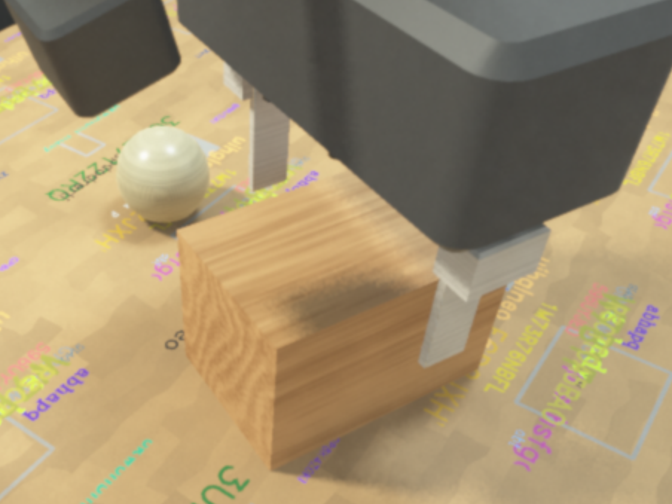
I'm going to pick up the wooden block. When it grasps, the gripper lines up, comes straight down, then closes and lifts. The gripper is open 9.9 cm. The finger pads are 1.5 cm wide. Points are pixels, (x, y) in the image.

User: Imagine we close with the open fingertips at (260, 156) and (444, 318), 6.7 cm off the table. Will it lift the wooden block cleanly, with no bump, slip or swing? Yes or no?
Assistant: No
